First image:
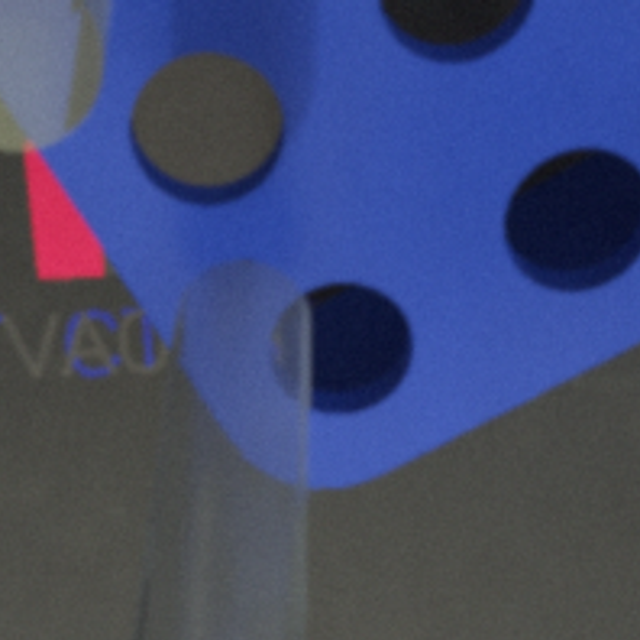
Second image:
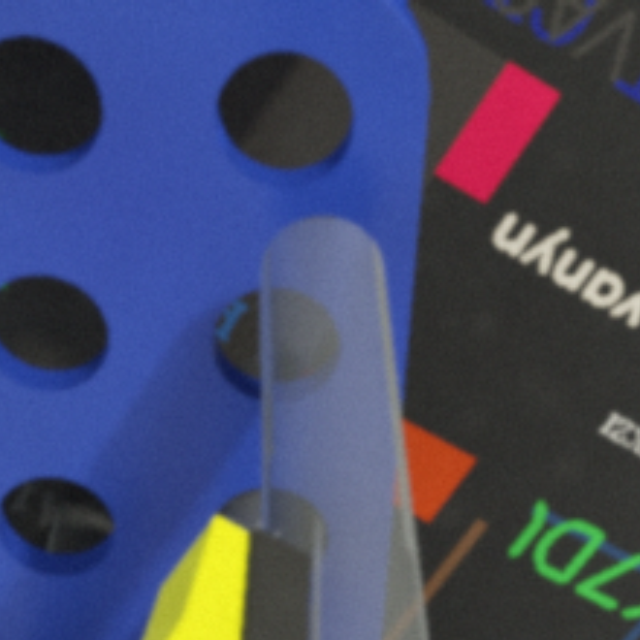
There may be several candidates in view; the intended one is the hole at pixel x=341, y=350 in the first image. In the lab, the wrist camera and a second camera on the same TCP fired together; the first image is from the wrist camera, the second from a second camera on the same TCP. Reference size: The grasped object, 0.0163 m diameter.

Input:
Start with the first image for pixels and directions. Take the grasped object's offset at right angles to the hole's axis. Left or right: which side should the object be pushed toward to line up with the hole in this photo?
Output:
right
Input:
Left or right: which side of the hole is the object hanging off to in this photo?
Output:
left
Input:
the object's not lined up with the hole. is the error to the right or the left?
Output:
to the left
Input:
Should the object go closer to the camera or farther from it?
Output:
Farther
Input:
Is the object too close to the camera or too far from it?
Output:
Too close
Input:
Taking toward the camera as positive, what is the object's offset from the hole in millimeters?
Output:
11.2 mm
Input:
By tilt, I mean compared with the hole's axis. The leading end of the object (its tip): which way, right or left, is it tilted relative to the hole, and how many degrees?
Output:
Right, 3°
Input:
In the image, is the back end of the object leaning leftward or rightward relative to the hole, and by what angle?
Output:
Leftward, 3°
